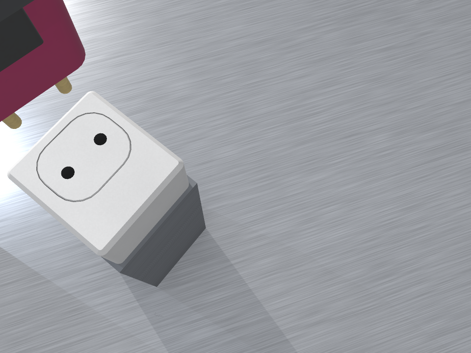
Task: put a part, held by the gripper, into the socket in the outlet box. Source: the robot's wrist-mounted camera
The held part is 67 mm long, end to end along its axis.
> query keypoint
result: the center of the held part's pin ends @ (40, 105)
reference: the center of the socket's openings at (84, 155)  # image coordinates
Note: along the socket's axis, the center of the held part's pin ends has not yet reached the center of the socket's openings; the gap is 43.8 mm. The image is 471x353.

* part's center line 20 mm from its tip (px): (17, 77)
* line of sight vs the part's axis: 27°
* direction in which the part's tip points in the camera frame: [-0.11, 0.23, 0.97]
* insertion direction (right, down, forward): [-0.03, 0.29, 0.96]
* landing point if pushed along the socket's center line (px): (82, 152)
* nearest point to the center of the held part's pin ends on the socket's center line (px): (43, 109)

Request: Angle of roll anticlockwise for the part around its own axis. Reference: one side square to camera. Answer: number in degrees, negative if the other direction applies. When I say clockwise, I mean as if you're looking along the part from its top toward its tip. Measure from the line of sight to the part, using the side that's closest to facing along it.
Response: 0

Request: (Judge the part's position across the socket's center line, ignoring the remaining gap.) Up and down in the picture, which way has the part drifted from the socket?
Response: Up

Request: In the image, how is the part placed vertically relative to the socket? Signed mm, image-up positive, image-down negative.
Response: +1 mm

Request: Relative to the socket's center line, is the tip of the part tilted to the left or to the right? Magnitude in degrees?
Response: left, 5°

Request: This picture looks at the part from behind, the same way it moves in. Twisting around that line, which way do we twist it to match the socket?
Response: Counterclockwise.

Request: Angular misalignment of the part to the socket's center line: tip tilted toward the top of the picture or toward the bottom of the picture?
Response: up

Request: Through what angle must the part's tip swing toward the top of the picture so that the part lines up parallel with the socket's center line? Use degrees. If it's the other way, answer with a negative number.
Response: -4
